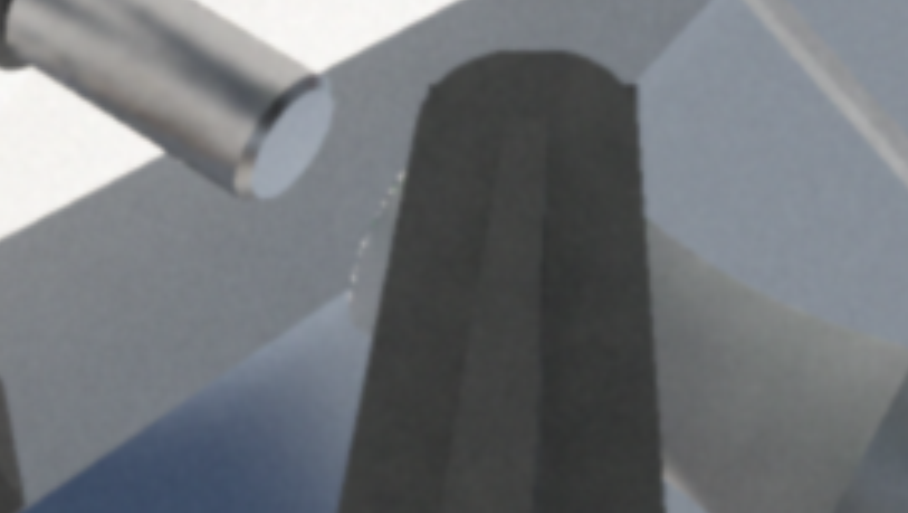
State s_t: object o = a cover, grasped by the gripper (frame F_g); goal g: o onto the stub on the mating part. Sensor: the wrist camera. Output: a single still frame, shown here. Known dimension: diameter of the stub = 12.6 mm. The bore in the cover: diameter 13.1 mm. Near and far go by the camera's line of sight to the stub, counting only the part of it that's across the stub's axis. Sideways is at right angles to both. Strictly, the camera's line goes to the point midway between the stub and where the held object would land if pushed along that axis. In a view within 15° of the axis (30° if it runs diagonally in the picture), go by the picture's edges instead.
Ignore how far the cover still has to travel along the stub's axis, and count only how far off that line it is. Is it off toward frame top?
Yes

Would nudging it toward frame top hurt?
Yes

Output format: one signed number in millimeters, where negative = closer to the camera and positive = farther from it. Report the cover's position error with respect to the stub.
-1.6
